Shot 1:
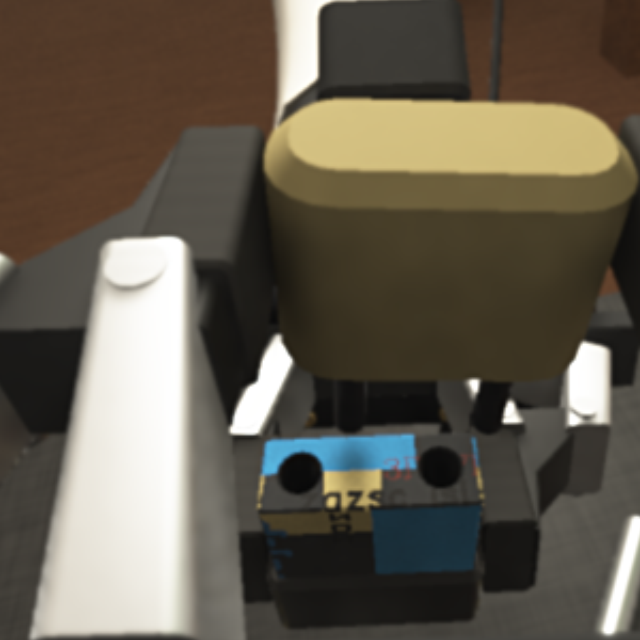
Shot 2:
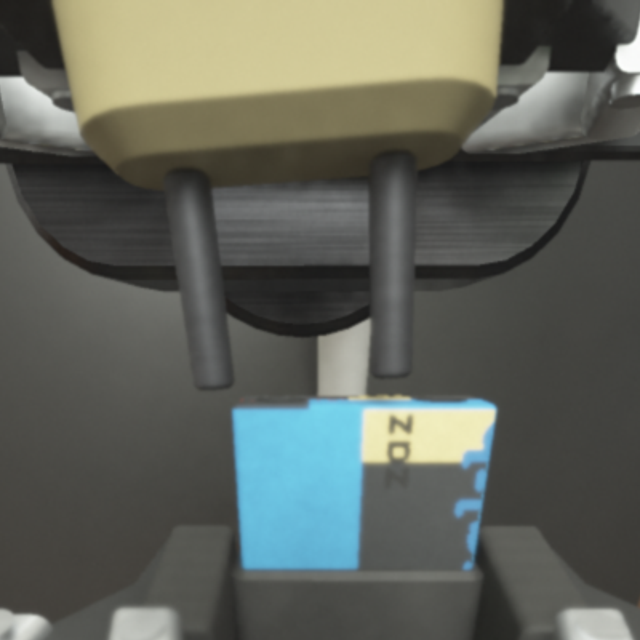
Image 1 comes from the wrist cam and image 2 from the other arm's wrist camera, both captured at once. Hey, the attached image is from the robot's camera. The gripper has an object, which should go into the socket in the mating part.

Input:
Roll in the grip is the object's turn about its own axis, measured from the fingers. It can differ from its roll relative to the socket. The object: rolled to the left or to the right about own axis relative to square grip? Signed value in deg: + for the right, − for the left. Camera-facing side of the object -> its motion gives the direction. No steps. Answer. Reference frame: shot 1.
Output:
0

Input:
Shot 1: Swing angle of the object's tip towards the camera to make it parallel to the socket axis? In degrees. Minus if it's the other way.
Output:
0

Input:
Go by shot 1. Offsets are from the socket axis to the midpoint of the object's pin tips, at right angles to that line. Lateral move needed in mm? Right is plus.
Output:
-6.8 mm

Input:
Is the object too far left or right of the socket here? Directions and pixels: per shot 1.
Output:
right

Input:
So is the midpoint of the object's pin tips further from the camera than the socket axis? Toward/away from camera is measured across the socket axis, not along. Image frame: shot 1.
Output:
Yes

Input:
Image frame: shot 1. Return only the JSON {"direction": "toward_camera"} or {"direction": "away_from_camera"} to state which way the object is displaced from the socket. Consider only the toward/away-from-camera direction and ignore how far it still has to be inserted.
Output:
{"direction": "away_from_camera"}

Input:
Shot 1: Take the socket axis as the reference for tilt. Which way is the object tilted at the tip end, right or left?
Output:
Left

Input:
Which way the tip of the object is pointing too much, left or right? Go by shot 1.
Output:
It points too much to the left.
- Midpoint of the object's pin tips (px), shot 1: [418, 422]
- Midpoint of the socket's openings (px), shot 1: [370, 470]
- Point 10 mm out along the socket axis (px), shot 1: [367, 428]
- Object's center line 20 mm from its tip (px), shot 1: [429, 328]
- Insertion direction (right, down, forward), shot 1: [0.02, 0.78, 0.62]
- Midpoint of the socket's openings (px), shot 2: [360, 400]
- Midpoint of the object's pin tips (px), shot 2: [302, 383]
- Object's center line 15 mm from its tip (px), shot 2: [291, 214]
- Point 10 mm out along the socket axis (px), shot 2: [364, 305]
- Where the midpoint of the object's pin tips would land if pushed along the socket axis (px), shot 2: [302, 405]
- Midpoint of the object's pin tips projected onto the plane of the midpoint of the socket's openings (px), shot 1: [418, 432]
